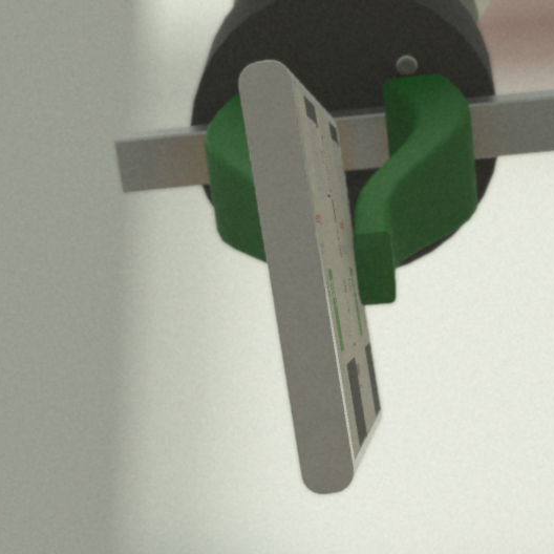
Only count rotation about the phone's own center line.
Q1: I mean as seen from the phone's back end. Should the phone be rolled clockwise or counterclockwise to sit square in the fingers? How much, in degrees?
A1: 4° counterclockwise

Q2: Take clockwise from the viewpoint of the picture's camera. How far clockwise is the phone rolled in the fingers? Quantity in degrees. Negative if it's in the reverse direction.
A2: -4

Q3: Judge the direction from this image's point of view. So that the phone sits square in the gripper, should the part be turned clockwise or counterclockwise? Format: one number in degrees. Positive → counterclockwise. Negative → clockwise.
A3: -4

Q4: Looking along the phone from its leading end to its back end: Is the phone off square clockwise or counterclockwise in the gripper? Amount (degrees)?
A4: 4° counterclockwise
